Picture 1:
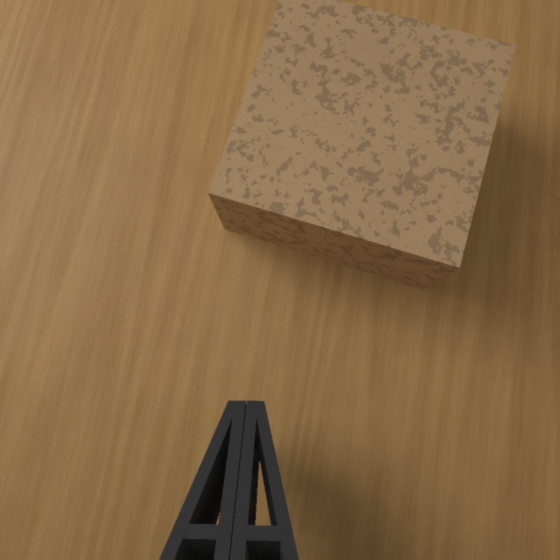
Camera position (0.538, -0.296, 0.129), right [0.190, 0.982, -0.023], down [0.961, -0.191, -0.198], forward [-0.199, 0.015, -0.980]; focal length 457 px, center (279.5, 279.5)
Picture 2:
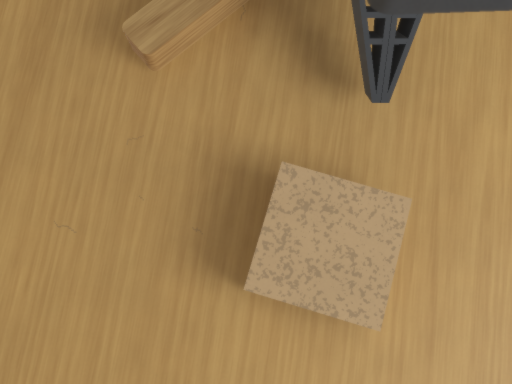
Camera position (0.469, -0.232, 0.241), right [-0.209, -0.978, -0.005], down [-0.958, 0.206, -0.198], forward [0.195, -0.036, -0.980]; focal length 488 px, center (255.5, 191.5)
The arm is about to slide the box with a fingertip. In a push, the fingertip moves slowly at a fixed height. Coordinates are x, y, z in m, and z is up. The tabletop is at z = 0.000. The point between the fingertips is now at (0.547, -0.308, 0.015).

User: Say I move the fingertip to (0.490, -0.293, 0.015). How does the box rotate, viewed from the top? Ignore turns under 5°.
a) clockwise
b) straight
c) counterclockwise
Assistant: a

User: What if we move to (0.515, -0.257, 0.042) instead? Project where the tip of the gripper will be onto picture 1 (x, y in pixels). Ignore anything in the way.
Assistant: (465, 217)

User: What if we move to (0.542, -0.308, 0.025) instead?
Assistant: (240, 402)
